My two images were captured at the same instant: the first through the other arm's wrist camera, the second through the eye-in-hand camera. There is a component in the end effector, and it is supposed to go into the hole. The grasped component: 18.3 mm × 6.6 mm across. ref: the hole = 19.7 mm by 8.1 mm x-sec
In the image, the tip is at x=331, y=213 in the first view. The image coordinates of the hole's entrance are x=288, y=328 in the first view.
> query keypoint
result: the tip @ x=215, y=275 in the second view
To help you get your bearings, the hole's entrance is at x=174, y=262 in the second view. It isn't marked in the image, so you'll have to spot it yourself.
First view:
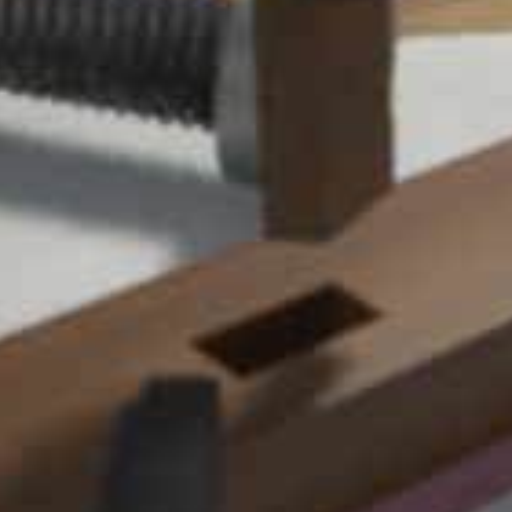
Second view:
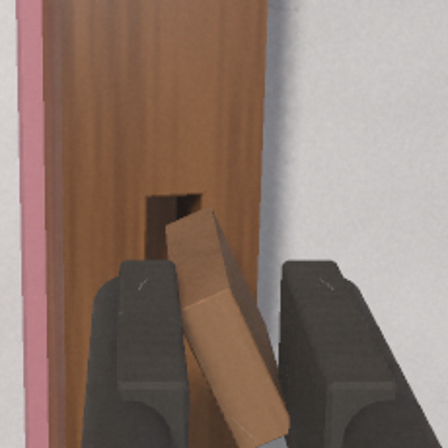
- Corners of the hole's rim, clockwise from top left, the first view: x=189, y=341, x=332, y=281, x=383, y=315, x=240, y=378
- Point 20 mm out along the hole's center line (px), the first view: x=300, y=157
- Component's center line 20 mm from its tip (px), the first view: x=324, y=15
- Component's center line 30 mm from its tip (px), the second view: x=230, y=349
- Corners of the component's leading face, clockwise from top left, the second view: x=165, y=225, x=210, y=205, x=265, y=323, x=220, y=343
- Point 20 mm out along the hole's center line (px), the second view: x=211, y=310
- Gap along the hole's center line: 0.0139 m
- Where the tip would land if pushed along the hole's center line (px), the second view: x=189, y=243
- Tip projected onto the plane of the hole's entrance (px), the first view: x=321, y=329
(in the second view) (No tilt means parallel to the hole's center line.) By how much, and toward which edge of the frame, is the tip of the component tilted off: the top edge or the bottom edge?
3° toward the bottom edge
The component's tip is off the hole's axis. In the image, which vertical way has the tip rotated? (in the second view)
Down
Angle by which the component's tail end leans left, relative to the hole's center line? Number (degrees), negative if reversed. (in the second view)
12
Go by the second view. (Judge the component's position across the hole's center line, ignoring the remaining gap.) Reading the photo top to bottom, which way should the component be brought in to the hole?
Toward the bottom
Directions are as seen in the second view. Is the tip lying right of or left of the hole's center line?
Right
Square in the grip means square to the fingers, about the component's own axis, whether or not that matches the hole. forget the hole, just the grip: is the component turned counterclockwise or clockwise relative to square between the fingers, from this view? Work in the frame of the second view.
counterclockwise
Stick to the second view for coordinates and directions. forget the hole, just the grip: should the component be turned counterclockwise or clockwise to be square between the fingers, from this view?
clockwise
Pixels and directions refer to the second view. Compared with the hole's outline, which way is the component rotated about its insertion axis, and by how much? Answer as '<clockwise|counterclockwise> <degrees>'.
counterclockwise 25
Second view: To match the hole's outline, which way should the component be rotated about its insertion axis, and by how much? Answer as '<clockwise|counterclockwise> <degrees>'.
clockwise 25
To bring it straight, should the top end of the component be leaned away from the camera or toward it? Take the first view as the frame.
Lean it 11 degrees toward the camera.
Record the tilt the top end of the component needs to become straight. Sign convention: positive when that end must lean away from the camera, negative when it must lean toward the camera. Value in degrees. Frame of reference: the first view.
-11°
